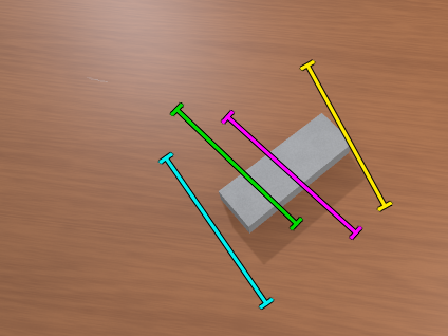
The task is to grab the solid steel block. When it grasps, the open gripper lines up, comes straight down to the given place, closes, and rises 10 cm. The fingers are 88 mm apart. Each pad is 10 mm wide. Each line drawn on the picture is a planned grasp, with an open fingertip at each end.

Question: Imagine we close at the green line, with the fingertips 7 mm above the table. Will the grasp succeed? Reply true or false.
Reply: true
